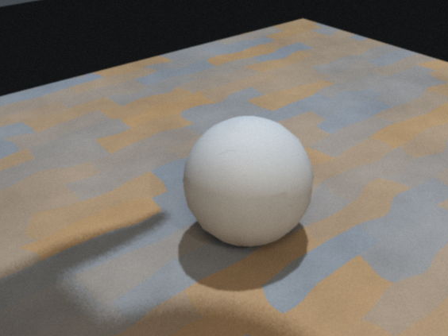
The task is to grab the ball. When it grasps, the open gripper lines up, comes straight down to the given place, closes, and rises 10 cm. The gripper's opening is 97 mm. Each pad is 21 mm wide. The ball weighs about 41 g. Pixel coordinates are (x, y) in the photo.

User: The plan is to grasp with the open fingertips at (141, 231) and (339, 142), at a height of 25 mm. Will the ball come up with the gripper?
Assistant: Yes
